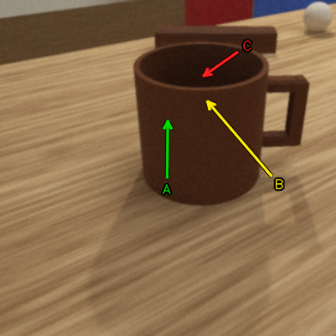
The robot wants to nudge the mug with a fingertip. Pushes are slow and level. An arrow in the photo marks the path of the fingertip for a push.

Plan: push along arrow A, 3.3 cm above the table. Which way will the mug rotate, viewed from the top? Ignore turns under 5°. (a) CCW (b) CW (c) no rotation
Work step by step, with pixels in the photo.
The push goes from [167, 177] to [167, 121].
In the photo, it goes mostly up.
The center of mass is at [209, 127].
The push's line passes left of the center of mass.
Pushing up, left of the center of mass, turns it clockwise.
Answer: b
